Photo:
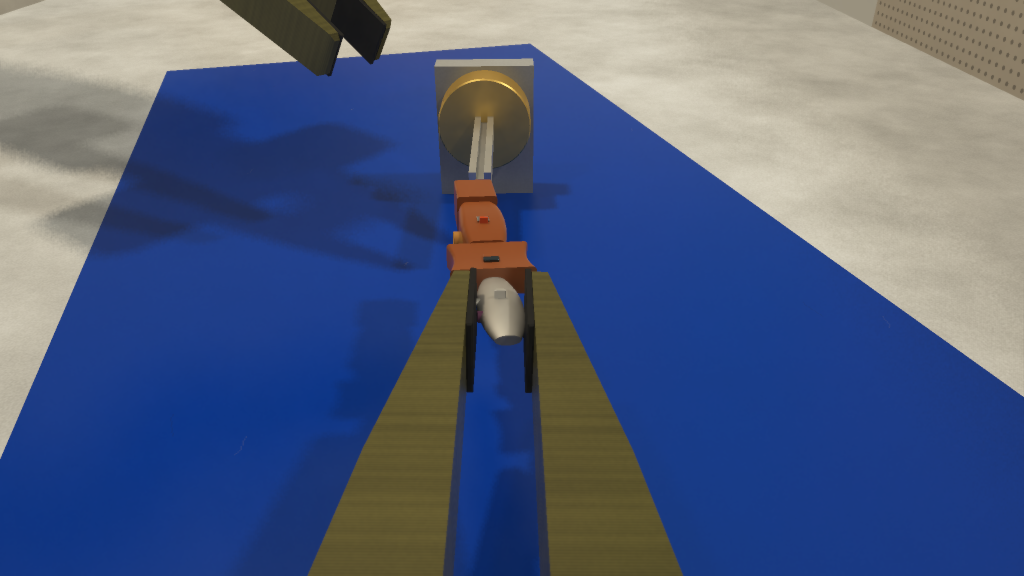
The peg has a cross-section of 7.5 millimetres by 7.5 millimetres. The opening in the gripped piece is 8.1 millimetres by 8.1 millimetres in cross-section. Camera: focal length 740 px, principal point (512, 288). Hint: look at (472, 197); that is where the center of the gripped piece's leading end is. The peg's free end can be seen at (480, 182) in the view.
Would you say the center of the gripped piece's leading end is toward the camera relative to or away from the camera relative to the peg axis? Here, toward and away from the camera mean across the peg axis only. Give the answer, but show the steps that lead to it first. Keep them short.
Leading end at (472, 197), peg at (480, 182)
Gap along the axis ≈ 22.8 mm
Pushed straight on, it lands at (475, 169)
Its miss has a component of 12.8 px toward the camera
Scale that way ≈ 2.8 px/mm
Offset = 12.8 / 2.8 = 4.6 mm
Final answer: Toward
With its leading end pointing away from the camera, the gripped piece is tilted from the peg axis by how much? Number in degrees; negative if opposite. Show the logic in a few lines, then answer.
Leading end at (472, 197)
50 mm back along its center line: (490, 267)
If it were straight, that would be at (464, 279)
The difference has a component of 12.7 px toward the camera
At about 3.52 px/mm, that's 12.7 / 3.52 = 3.6 mm
Its tail end leans asin(3.6 / 50) = 4° that way, so its leading end points away from the camera
Final answer: +4
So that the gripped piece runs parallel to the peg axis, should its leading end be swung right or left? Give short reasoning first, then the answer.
Leading end at (472, 197)
50 mm back along its center line: (490, 267)
If it were straight, that would be at (464, 279)
The difference has a component of 24.1 px right
At about 4.05 px/mm, that's 24.1 / 4.05 = 6.0 mm
Its tail end leans asin(6.0 / 50) = 7° that way, so its leading end points left
Final answer: Right
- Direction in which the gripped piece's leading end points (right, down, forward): [-0.13, -0.45, 0.88]
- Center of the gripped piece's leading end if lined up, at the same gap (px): (477, 211)
